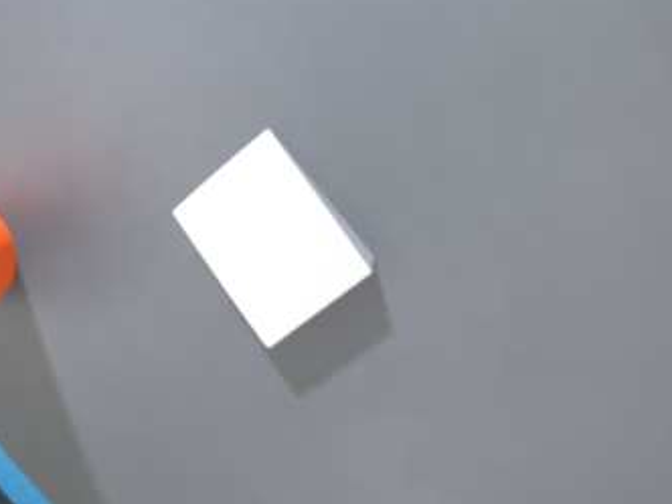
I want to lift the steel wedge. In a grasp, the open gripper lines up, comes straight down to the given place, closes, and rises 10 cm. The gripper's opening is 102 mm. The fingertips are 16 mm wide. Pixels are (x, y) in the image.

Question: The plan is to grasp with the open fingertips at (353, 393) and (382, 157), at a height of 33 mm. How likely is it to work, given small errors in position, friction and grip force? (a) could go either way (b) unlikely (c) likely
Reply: b
